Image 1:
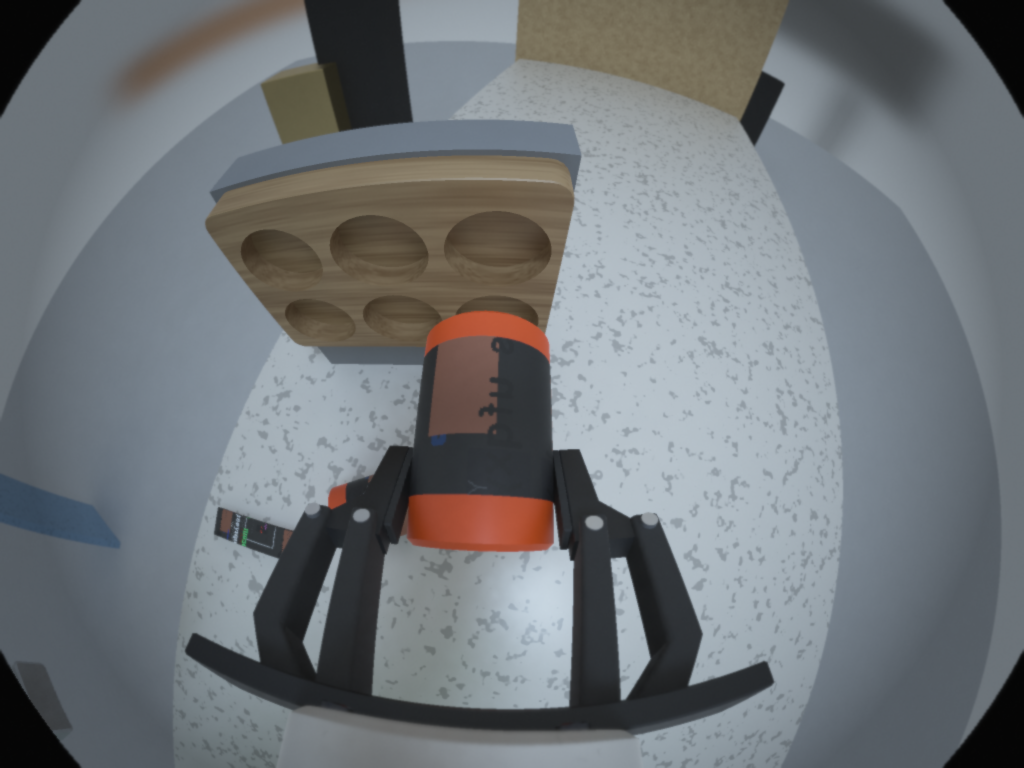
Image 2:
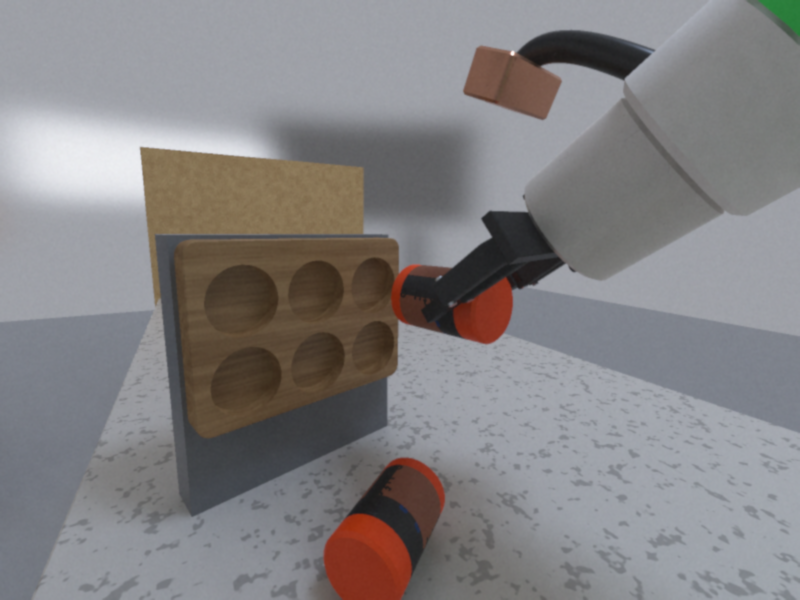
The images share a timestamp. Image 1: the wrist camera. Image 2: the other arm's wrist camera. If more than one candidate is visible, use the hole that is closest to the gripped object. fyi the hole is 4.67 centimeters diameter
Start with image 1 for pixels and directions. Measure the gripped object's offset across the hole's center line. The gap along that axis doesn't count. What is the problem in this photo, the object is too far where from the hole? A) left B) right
A
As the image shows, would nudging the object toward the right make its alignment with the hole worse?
No
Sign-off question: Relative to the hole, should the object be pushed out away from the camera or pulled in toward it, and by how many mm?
In toward the camera, 1.3 mm
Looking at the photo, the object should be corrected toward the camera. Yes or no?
Yes
